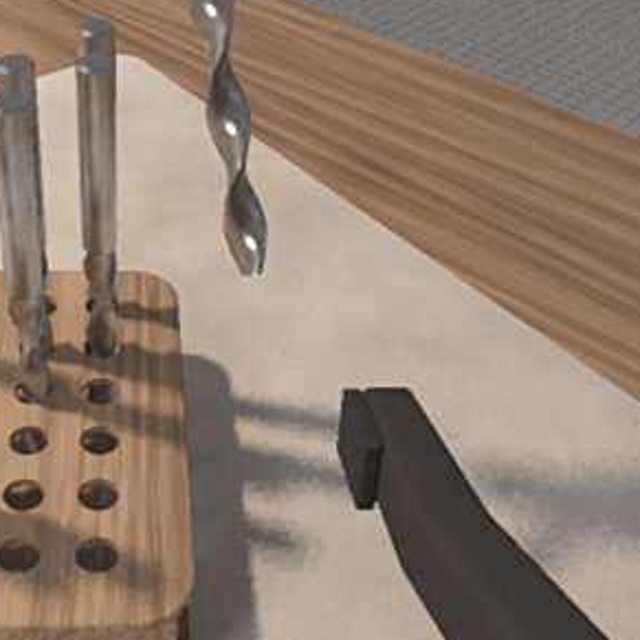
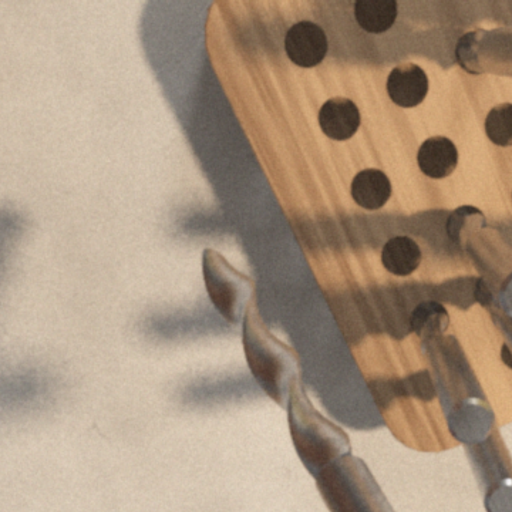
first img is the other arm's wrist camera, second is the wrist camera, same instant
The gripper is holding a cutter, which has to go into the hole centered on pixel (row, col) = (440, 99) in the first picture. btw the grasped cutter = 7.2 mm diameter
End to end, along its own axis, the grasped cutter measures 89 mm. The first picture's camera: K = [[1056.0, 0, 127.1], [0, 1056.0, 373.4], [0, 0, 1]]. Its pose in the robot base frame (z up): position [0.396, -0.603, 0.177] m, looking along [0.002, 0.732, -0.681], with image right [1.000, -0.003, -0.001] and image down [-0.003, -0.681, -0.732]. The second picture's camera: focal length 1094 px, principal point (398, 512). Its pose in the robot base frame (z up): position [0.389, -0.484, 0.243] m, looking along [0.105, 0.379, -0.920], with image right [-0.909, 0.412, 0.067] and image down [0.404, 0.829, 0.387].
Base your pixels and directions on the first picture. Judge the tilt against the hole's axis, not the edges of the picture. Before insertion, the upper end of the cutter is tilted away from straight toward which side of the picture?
Left
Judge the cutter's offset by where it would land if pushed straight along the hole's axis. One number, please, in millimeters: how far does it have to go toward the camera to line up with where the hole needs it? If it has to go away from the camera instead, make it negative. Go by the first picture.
-4.0 mm
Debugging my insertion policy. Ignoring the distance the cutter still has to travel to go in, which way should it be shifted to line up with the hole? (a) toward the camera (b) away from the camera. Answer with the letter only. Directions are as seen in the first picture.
b
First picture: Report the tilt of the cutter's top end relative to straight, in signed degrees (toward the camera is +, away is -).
-31.2°
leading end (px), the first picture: (251, 273)
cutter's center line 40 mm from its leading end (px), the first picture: (214, 24)
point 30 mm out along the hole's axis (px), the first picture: (96, 325)
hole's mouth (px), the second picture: (371, 189)
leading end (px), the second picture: (216, 263)
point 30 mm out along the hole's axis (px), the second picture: (378, 210)
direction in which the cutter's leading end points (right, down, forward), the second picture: [-0.42, -0.69, 0.59]
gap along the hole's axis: 45.7 mm
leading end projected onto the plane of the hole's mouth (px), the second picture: (236, 221)
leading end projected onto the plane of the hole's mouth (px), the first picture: (233, 460)
